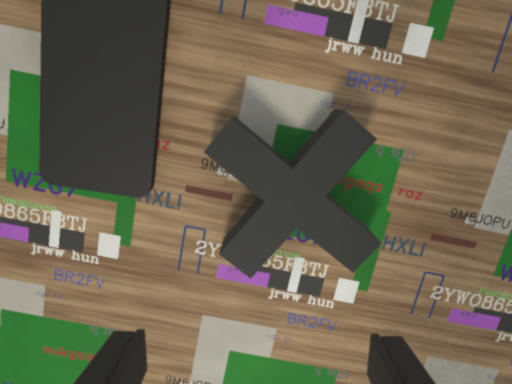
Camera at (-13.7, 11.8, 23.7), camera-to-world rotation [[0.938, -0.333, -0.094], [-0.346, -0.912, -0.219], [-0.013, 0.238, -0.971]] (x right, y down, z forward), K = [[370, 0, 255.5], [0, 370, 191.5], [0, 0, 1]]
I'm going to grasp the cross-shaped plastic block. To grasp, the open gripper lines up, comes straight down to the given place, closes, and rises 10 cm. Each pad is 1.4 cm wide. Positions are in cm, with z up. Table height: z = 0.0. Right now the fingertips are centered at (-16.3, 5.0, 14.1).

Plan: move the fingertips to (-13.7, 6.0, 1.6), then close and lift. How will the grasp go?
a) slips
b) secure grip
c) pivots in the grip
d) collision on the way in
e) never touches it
b

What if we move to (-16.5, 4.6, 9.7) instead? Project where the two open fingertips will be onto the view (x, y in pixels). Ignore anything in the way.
(176, 290) and (334, 293)

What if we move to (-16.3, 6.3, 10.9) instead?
(158, 266) and (335, 269)

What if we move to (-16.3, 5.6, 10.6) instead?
(167, 279) and (338, 282)

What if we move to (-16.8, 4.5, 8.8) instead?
(176, 285) and (325, 287)
